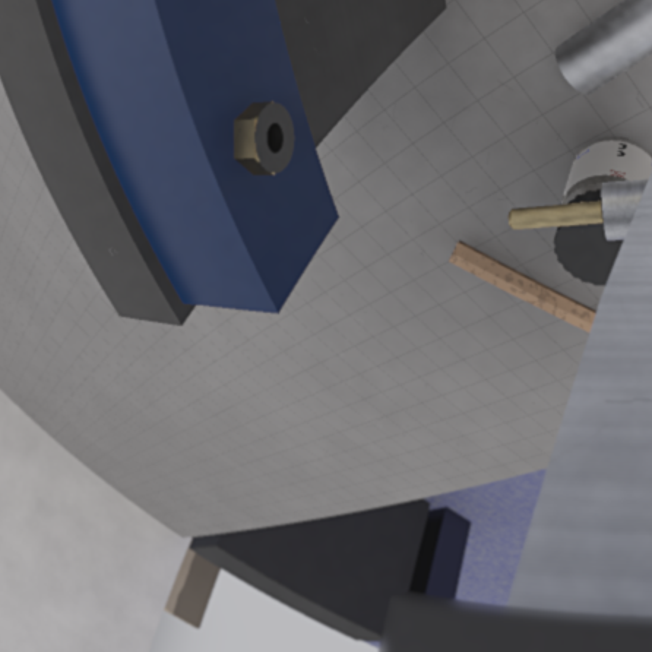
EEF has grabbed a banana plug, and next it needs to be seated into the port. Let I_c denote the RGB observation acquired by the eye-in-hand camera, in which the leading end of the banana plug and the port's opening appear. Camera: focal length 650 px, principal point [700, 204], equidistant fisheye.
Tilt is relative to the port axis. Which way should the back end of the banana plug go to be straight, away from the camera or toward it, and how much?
Toward the camera, 3 degrees.

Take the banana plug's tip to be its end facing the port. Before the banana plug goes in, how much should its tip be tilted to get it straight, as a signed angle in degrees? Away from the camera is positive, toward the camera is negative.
+3°

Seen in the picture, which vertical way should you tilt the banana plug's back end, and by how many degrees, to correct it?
Down, 5°

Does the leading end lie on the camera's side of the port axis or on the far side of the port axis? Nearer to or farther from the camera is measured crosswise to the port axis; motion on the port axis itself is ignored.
Far side

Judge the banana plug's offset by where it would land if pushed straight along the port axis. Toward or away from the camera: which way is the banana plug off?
Away from the camera

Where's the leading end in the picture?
[510, 219]

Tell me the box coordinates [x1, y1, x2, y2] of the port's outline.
[266, 122, 283, 153]

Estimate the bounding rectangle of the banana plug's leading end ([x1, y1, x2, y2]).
[508, 211, 511, 226]

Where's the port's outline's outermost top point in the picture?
[275, 122]

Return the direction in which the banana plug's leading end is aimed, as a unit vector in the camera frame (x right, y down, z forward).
[-0.99, 0.08, -0.06]

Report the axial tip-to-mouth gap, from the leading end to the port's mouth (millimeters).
26.6 mm

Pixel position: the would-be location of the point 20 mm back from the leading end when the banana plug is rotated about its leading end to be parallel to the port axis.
[615, 220]

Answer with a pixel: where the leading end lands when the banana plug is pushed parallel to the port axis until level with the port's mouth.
[383, 217]
